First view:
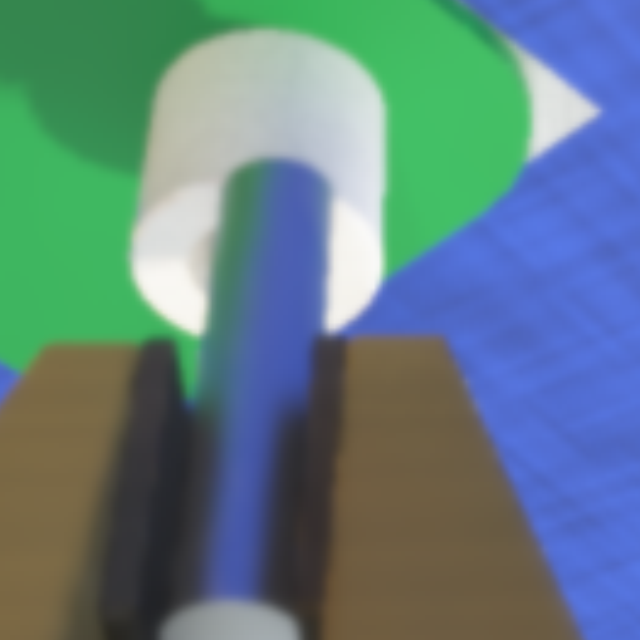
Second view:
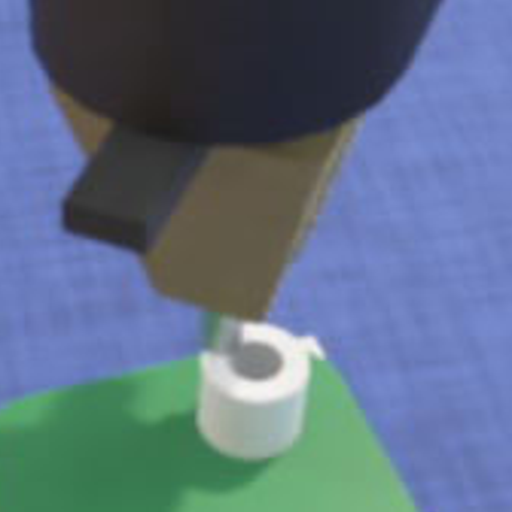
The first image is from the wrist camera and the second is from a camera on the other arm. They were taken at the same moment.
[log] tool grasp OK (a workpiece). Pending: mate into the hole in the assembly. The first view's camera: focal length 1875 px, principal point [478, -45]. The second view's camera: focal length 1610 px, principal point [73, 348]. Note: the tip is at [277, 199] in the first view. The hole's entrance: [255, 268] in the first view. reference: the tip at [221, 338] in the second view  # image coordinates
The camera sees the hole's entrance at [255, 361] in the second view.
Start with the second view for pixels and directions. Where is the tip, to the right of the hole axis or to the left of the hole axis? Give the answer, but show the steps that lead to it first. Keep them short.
Tip at [221, 338], hole at [255, 361]
Gap along the axis ≈ 0.2 mm
Pushed straight in, it lands at [221, 339]
Its miss has a component of 36.6 px to the left
Scale that way ≈ 6.14 px/mm
Offset = 36.6 / 6.14 = 6.0 mm
=> left
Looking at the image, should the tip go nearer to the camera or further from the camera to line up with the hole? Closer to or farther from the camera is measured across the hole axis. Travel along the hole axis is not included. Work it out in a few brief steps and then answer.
The second view: tip at [221, 338], hole at [255, 361]
The first view: tip at [277, 199], hole at [255, 268]
Let g be the gap along the axis, d the offset away from the second view's camera, and s the offset to the right in the second view
s ≈ -6.0 mm
In the second view it looks 3.0 mm out along the axis: 0.68 g + 0.74 d + 0.01 s = 3.0
In the first view it looks -4.6 mm out along the axis: 0.75 g - 0.29 d + 0.6 s = -4.6
Solving: g = 0.2 mm, d = 4.0 mm
=> nearer
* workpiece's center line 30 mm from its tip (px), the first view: [237, 601]
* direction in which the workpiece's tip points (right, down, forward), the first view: [-0.01, -0.61, 0.79]
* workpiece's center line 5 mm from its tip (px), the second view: [222, 317]
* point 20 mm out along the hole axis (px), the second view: [265, 274]
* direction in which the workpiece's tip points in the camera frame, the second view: [0.03, 0.68, 0.74]
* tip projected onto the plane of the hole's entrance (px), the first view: [278, 197]
